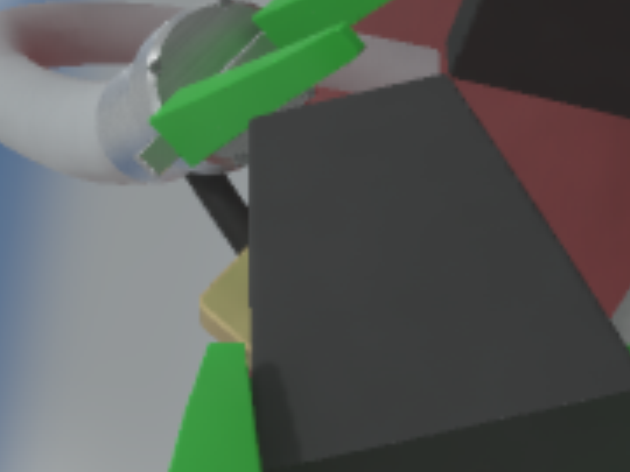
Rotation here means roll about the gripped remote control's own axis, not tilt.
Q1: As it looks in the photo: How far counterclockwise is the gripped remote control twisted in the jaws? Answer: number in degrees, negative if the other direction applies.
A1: 15
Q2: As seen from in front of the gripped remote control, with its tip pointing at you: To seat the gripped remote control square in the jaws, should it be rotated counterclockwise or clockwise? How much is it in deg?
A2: counterclockwise, 15°
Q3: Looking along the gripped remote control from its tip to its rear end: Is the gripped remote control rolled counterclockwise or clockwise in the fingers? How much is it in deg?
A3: clockwise, 15°
